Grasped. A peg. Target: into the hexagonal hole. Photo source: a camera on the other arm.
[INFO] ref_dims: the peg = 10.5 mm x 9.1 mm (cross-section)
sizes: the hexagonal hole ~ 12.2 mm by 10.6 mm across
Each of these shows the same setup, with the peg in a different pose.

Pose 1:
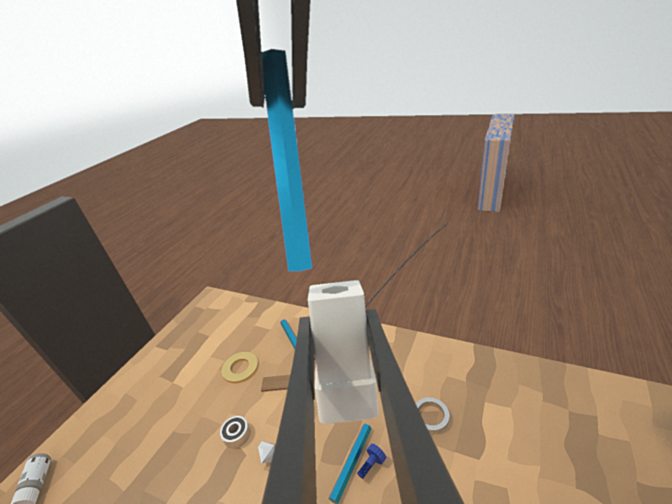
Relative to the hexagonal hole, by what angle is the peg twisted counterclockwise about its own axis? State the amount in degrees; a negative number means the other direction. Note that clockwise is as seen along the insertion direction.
1.5
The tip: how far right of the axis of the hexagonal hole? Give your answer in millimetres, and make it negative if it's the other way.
-12.5
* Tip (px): [300, 268]

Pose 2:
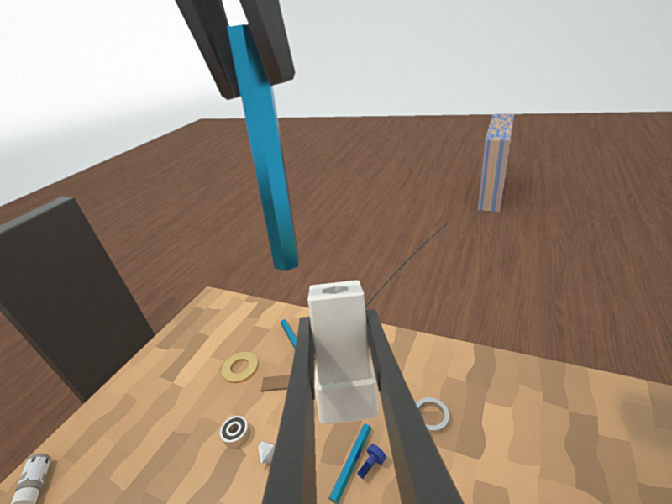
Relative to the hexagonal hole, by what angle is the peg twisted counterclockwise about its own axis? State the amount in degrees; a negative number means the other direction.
-2.5
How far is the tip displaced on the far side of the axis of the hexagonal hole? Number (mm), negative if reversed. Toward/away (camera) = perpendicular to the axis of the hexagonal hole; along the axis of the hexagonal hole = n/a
-1.2
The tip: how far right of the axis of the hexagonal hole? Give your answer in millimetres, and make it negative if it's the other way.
-17.3
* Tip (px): [287, 264]

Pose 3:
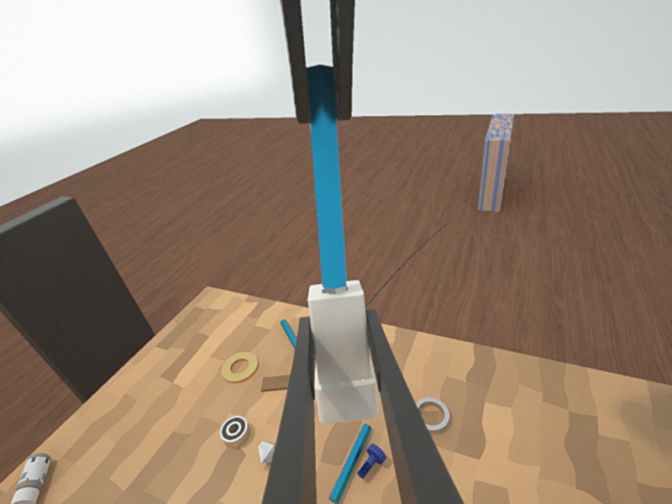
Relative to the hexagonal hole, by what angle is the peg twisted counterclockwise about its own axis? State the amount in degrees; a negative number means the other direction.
4.9
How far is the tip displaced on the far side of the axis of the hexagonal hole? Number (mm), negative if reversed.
-3.5
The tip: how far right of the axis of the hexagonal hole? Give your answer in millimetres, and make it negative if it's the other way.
-0.2
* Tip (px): [334, 285]

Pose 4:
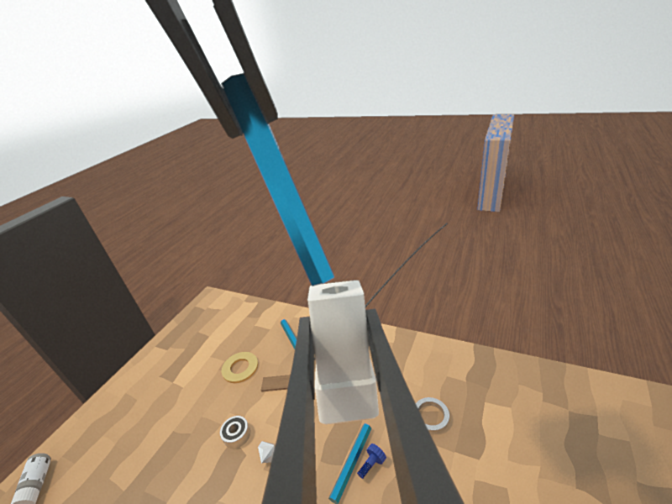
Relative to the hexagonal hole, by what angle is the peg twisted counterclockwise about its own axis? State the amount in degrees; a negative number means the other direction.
0.0
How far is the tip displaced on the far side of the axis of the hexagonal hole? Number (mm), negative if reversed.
-3.7
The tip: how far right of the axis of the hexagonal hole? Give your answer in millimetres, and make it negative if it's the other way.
-4.2
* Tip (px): [323, 280]

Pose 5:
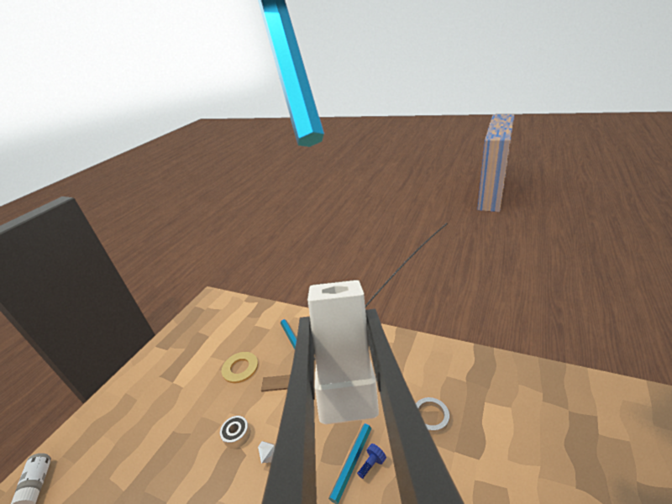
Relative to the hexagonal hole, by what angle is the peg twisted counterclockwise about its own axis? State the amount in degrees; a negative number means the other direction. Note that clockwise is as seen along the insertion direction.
12.0
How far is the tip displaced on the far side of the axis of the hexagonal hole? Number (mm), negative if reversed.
-3.9
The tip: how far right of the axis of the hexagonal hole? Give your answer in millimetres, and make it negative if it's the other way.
-2.7
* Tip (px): [310, 139]

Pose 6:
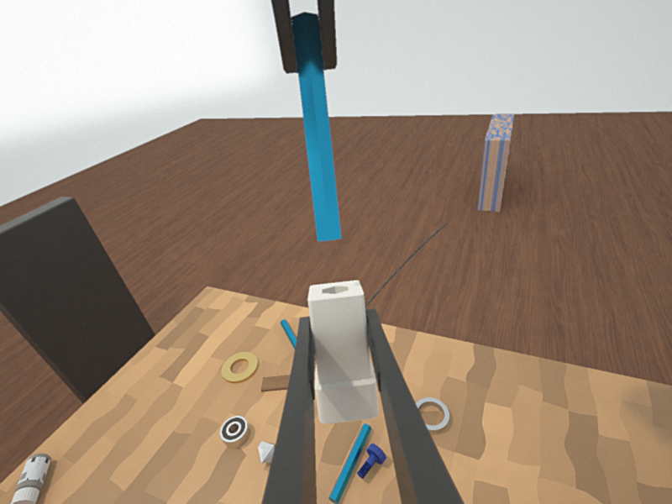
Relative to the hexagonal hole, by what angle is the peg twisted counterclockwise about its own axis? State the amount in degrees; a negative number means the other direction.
0.0
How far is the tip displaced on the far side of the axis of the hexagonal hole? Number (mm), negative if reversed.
0.0
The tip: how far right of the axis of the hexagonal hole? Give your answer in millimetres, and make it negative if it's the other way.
0.0
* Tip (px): [329, 238]

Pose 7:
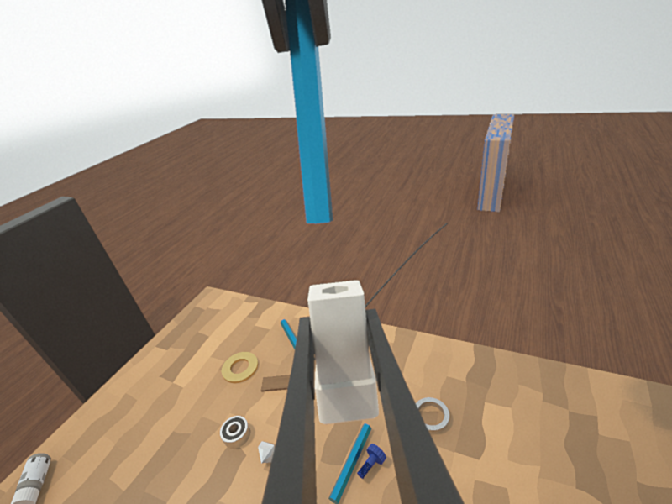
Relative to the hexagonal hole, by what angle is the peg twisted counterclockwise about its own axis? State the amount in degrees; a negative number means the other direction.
-14.7
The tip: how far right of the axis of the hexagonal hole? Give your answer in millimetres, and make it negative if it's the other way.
-2.9
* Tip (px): [319, 222]
